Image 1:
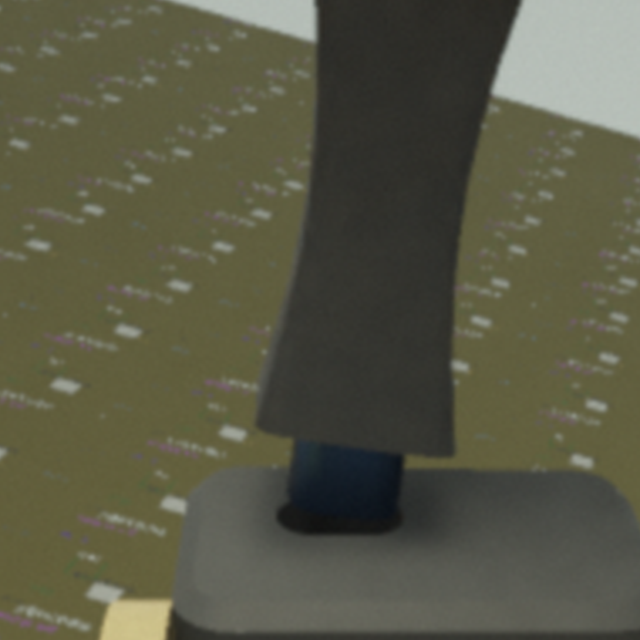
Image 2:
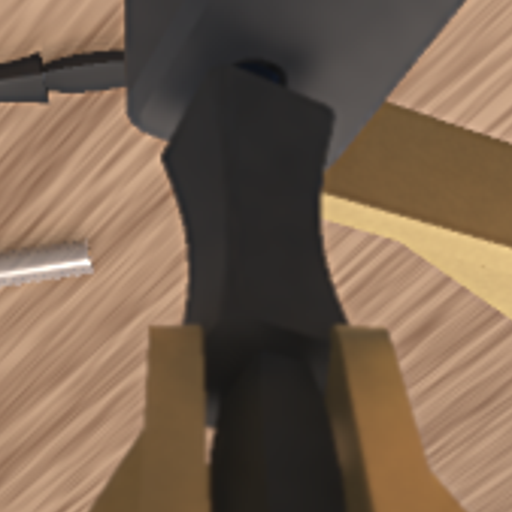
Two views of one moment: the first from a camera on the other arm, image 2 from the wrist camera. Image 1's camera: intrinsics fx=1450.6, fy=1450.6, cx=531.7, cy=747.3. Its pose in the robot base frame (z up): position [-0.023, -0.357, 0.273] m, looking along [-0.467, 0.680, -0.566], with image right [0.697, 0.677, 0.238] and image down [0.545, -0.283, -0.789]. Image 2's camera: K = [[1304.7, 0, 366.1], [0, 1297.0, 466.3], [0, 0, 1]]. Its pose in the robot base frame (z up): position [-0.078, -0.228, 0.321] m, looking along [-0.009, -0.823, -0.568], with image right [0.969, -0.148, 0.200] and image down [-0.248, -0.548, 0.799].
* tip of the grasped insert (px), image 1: x=342, y=504
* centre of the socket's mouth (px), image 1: x=340, y=516
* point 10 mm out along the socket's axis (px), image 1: x=339, y=359
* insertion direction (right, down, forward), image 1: [-0.07, 0.81, 0.58]
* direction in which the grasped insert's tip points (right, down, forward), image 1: [-0.19, 0.85, 0.49]
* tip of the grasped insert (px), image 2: x=244, y=94
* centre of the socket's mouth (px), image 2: x=248, y=92
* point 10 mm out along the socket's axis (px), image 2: x=254, y=184
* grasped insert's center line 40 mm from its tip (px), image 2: x=269, y=474
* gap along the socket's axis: 0.6 mm
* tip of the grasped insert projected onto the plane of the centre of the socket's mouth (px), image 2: x=244, y=89
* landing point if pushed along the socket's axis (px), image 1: x=342, y=512
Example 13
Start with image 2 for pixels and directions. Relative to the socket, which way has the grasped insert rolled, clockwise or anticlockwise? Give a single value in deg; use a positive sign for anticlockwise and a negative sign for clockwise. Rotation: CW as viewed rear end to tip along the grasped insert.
0
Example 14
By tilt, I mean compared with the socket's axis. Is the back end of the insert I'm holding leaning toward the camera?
Yes.
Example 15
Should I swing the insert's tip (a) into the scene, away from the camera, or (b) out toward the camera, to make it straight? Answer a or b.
b
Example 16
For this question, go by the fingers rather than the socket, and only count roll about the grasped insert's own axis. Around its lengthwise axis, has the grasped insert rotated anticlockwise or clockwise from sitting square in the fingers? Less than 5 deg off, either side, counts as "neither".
clockwise
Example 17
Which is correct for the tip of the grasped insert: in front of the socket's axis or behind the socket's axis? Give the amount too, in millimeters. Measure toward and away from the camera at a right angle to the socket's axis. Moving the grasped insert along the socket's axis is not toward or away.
in front, 0.3 mm
